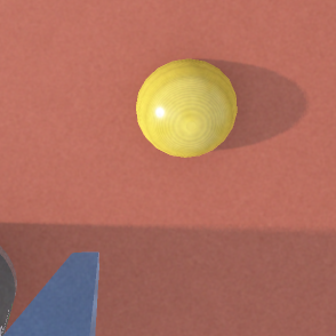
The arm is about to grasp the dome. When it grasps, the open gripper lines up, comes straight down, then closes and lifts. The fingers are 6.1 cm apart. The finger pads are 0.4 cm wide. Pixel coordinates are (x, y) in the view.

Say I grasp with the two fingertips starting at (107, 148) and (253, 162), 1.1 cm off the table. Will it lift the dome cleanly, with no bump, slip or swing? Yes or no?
No
